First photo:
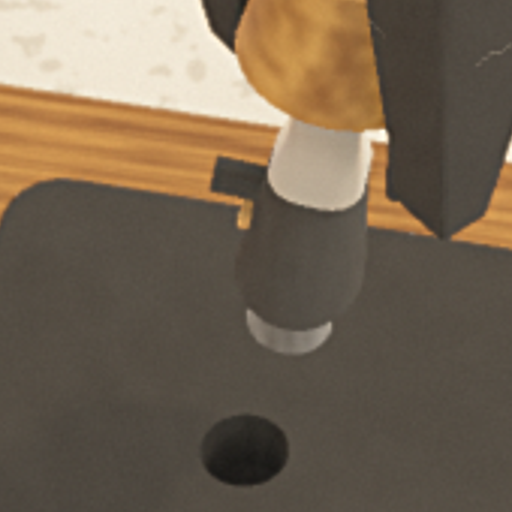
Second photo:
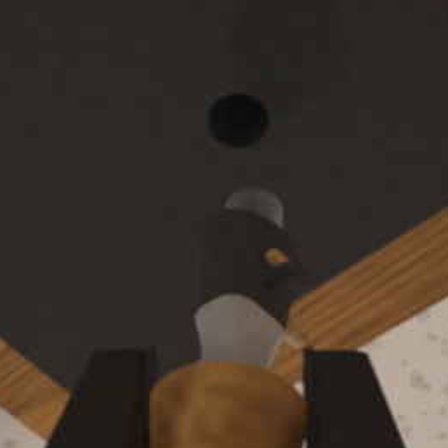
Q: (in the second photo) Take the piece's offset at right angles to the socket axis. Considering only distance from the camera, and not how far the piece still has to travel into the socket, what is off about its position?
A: It is too far from the camera

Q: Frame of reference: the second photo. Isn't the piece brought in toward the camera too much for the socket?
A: No

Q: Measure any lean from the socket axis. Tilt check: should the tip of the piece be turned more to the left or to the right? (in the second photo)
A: left

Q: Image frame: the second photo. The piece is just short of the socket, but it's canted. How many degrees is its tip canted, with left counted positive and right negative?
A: -4°

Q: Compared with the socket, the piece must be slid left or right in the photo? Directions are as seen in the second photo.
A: Left

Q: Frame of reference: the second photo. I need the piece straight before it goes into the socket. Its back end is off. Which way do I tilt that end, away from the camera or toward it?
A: Toward the camera.
